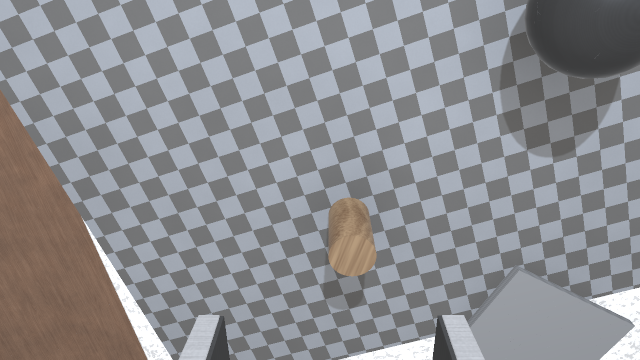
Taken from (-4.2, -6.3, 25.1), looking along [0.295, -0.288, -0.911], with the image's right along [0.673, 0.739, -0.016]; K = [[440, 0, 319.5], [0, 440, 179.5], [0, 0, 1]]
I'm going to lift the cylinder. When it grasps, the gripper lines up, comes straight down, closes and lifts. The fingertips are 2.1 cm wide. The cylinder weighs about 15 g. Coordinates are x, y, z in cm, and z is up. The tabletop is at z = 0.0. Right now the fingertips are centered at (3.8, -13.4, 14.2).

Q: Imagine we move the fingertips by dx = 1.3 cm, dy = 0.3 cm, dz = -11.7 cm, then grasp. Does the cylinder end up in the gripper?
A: No
